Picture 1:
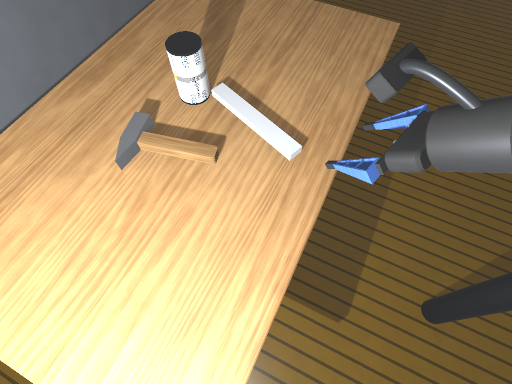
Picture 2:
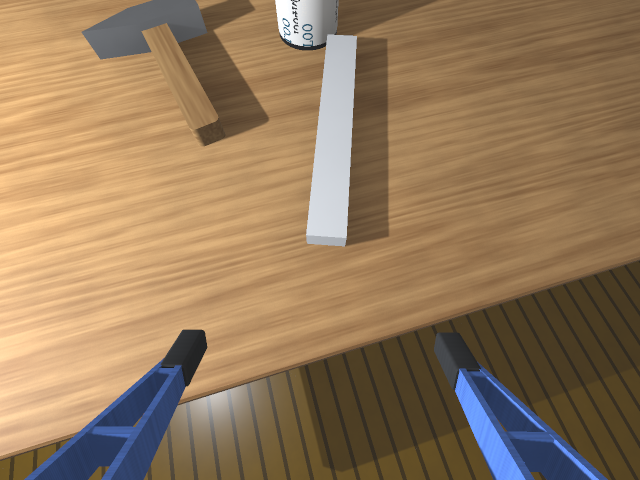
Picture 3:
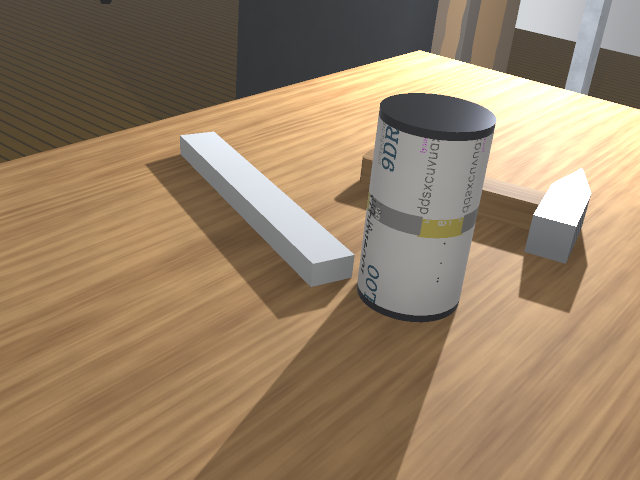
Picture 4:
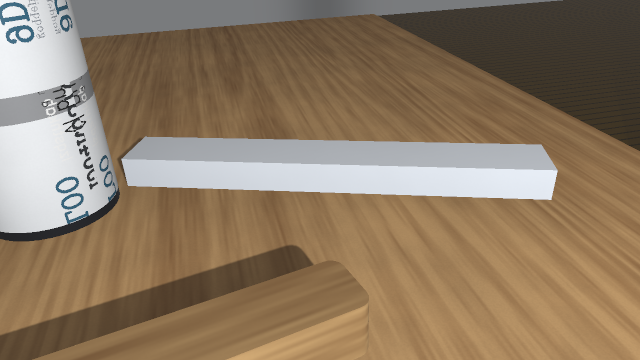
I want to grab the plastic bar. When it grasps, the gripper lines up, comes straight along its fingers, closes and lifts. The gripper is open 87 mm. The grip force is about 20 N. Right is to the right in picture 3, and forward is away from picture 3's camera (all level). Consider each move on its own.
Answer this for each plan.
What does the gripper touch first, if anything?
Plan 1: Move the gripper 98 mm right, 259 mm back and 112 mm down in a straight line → The plastic bar
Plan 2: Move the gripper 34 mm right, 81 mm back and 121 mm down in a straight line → The table
